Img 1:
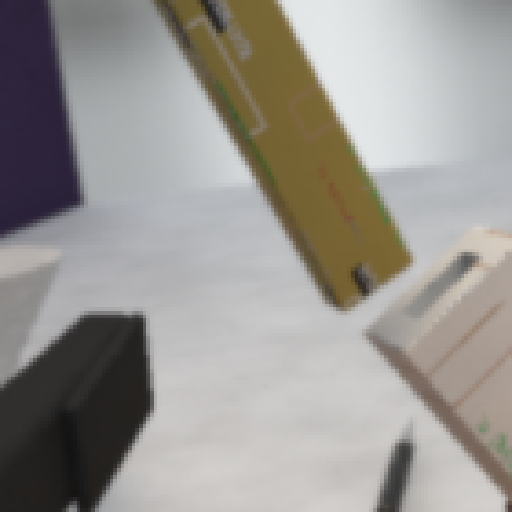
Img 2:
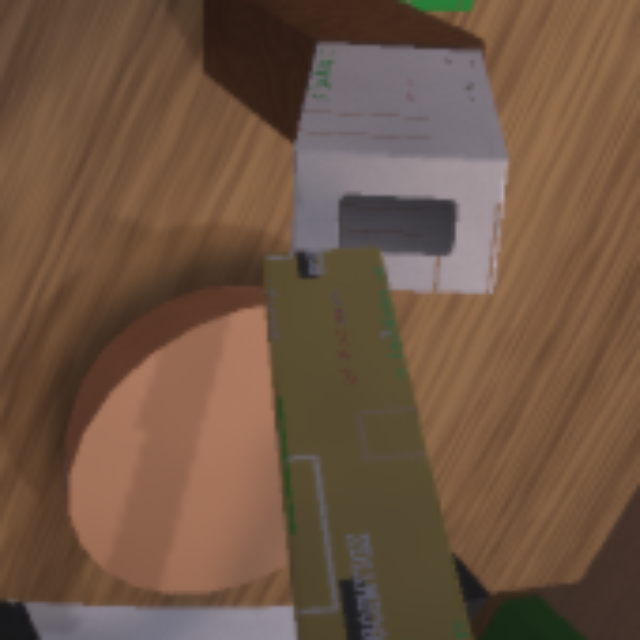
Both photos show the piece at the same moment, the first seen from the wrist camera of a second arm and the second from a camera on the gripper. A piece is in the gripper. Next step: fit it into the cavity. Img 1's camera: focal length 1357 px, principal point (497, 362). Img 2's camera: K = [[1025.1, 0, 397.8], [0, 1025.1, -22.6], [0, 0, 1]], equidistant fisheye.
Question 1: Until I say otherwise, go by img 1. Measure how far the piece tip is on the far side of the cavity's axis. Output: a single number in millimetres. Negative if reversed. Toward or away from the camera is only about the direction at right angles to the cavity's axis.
-4.0
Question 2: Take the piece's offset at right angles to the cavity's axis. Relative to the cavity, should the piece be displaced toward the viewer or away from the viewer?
Away from the viewer
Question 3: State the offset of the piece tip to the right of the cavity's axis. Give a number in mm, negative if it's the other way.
-9.0
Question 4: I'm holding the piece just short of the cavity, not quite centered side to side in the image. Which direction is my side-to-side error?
Leftward.
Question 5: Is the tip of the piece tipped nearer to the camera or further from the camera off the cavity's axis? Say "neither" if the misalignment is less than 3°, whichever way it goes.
Further
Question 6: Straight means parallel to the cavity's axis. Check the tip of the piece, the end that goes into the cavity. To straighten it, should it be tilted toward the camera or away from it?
Toward the camera
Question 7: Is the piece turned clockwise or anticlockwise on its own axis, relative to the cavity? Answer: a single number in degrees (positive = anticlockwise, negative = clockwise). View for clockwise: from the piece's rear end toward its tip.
2.0
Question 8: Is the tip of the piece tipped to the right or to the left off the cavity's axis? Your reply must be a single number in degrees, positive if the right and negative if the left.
-10.8
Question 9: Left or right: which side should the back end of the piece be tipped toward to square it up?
Left
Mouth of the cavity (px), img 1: (440, 285)
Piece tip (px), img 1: (370, 282)
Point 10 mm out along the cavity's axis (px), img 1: (405, 242)
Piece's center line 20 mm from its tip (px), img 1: (316, 184)
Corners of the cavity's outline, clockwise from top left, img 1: (398, 313), (463, 251), (483, 256), (416, 320)
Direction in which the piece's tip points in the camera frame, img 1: [0.39, 0.77, 0.51]
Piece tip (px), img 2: (322, 271)
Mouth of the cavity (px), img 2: (396, 225)
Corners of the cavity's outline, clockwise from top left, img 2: (338, 193), (458, 199), (453, 256), (336, 250)
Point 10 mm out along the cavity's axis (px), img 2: (397, 262)
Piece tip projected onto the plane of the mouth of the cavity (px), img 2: (326, 235)
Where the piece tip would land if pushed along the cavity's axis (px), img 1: (406, 324)
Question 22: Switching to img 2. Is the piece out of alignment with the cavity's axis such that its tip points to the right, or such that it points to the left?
Left
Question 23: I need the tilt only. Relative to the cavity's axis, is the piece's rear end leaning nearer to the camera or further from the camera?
Further
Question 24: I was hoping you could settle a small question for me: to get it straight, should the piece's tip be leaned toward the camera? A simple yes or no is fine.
No
